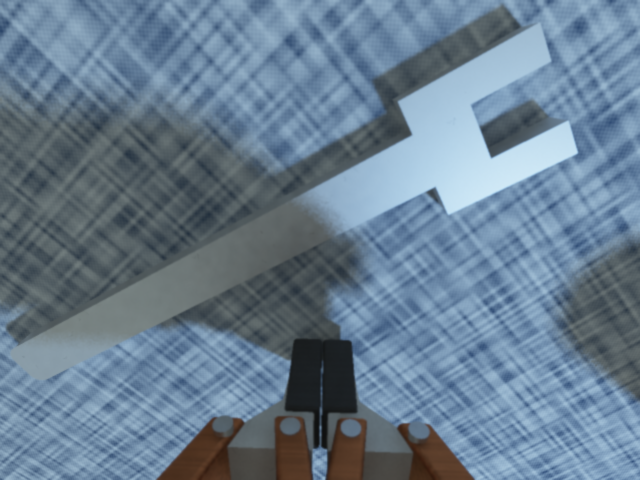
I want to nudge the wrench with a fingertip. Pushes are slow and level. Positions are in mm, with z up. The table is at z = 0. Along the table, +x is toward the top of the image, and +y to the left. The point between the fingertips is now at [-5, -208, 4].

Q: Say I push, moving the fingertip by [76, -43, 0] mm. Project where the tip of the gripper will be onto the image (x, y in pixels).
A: [510, 99]

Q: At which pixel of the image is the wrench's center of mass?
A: [271, 235]

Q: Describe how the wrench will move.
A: It slides, and turns counterclockwise by about 15° (seen from above).
